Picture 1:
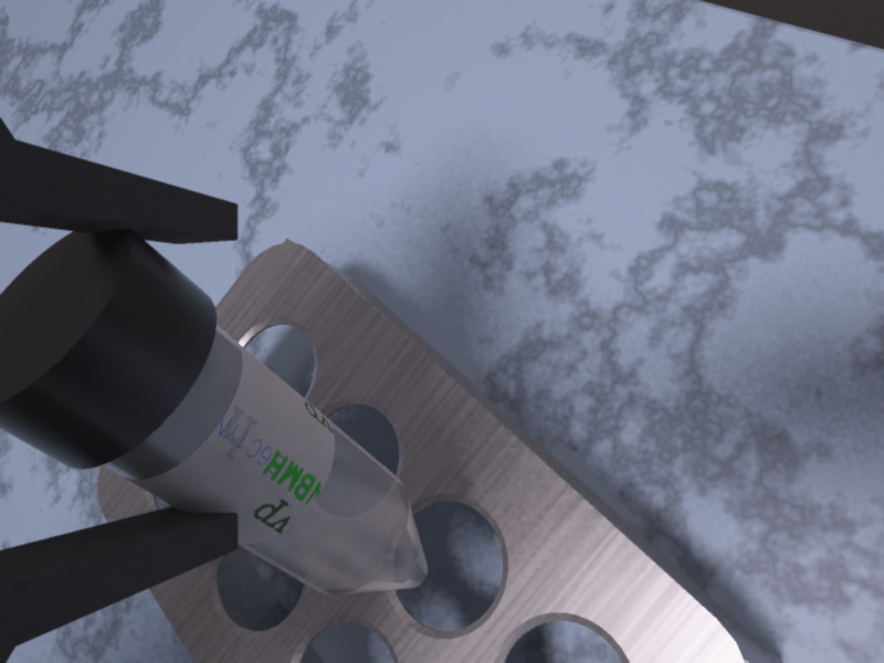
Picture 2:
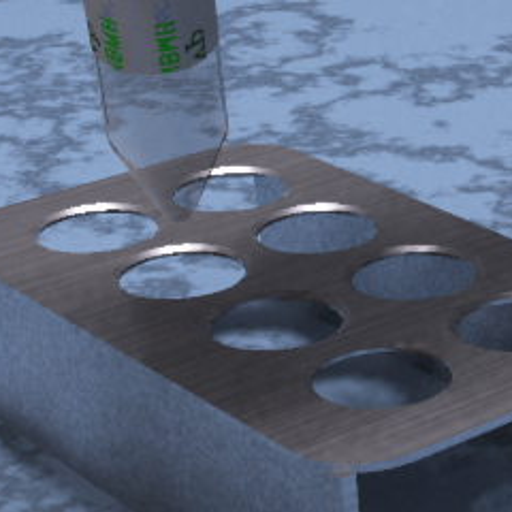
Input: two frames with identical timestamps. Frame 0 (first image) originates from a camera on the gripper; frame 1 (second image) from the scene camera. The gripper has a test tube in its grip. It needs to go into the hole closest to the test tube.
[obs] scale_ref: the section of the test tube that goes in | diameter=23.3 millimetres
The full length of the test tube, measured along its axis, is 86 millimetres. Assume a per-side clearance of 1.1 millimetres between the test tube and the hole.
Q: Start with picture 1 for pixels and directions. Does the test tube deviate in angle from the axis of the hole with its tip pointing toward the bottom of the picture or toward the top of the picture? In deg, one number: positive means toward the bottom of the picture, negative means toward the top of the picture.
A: 19

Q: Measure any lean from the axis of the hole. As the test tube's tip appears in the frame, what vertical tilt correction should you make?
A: Tip tilted up

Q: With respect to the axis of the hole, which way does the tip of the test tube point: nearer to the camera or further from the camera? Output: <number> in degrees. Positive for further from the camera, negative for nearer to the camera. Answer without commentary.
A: -6

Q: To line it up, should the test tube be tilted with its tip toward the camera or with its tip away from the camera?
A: Tilt it 6° with its tip away from the camera.
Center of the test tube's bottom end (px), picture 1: (414, 572)
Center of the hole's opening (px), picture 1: (443, 564)
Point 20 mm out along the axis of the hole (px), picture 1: (394, 560)
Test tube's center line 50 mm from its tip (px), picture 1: (240, 448)
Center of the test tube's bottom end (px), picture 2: (179, 212)
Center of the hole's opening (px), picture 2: (181, 270)
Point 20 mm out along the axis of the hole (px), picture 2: (170, 176)
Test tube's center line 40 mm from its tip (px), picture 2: (156, 46)
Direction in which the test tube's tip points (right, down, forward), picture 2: [-0.04, 0.65, 0.76]
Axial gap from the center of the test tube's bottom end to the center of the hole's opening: 11.7 mm
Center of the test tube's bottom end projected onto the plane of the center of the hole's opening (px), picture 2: (185, 267)
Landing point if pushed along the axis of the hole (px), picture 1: (442, 574)

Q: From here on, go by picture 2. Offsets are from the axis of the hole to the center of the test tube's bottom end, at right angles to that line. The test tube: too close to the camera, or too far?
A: Too far
